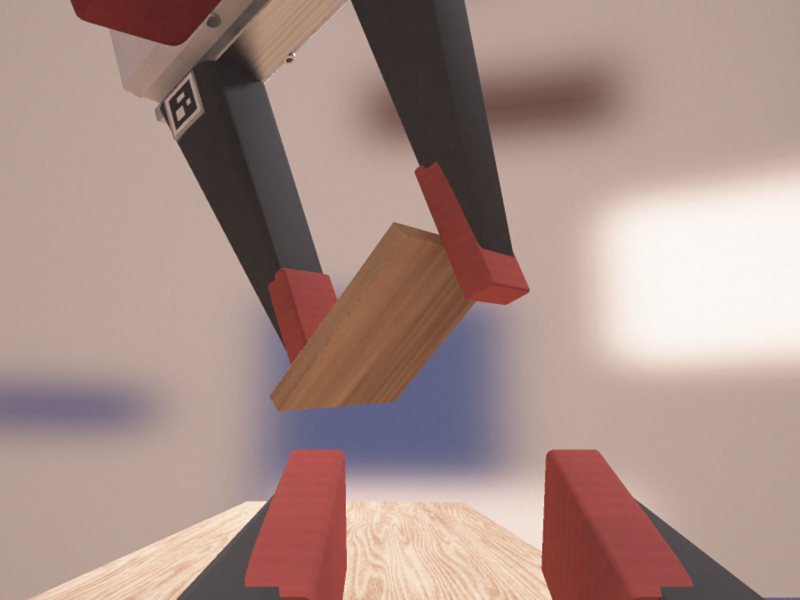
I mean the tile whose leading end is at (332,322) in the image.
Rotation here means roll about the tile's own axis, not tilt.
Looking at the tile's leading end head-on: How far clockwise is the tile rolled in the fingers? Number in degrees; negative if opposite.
-21
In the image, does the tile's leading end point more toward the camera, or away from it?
toward
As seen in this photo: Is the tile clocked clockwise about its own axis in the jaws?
no
